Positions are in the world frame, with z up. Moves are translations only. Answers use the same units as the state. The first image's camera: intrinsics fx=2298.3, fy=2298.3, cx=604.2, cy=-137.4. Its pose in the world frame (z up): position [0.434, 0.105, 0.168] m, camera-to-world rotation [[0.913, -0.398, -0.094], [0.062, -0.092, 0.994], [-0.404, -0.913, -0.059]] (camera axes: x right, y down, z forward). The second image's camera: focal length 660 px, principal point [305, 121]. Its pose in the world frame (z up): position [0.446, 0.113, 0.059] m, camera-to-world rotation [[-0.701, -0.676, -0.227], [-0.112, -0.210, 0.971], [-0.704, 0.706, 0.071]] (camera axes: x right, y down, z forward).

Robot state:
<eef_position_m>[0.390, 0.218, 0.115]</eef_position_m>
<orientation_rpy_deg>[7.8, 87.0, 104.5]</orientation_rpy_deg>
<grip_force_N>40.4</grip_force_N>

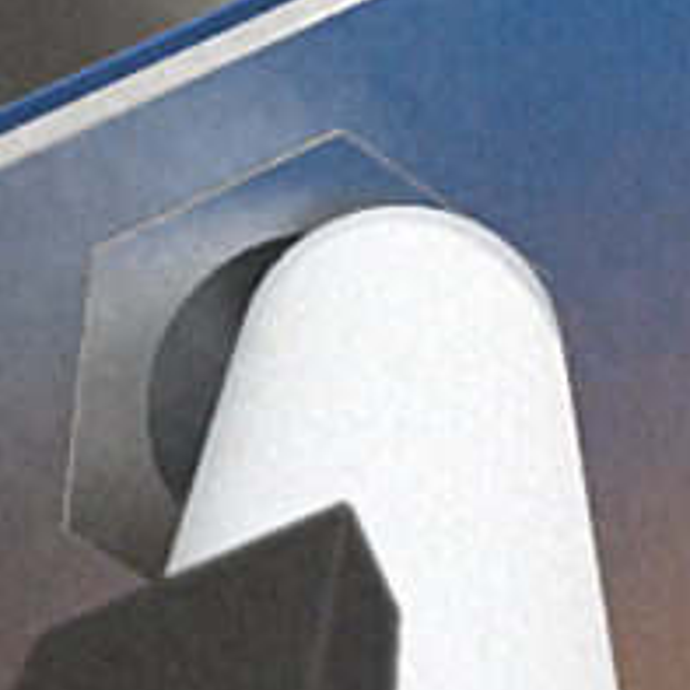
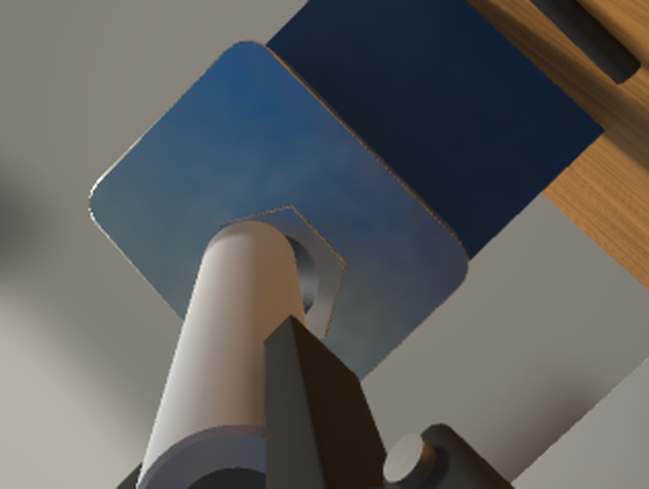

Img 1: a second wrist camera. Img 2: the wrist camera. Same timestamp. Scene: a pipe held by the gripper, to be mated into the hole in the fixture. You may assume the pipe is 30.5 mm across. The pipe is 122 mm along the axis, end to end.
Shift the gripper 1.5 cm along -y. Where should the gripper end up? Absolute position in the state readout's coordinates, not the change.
[0.390, 0.203, 0.115]
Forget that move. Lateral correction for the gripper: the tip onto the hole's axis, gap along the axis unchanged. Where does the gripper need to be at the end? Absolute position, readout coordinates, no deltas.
[0.383, 0.215, 0.115]
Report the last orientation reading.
[7.8, 87.0, 104.5]
